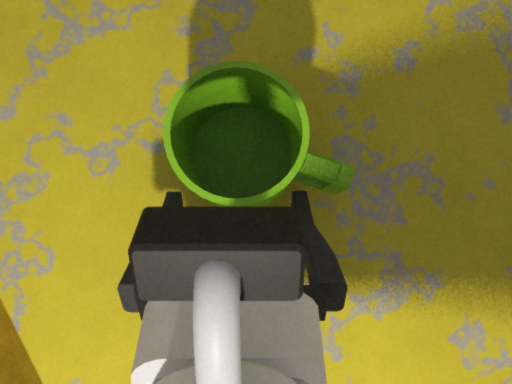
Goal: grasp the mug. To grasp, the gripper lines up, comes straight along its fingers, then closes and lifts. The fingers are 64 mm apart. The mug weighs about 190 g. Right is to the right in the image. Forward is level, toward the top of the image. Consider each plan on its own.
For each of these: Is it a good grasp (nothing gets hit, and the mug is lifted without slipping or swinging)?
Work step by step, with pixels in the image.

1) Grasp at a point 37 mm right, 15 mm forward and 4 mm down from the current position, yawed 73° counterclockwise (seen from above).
Open fingertips: (284, 227) and (314, 125)
Their height above the table: 36 mm
Way in: clear.
The fingers overlap it by 42 mm from their tips.
Width at the pads: 11 mm
Once gripped, the pads press on it head-on.
Weight: about 190 g
Center of mass: (249, 151)
The pads can hold that.
Answer: Yes

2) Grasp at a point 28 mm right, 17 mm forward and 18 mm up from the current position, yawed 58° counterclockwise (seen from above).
Open fingertips: (255, 219) and (315, 120)
Their height above the table: 58 mm
Way in: clear.
The fingers overlap it by 29 mm from their tips.
Width at the pads: 25 mm
Once gripped, the pads press on it head-on.
Weight: about 190 g
Center of mass: (249, 151)
The pads can hold that.
Answer: Yes

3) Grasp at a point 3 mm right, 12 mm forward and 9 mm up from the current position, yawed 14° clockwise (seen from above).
Open fingertips: (187, 166) and (296, 193)
Their height above the table: 48 mm
Way in: a finger hits the mug at (180, 172).
Answer: No
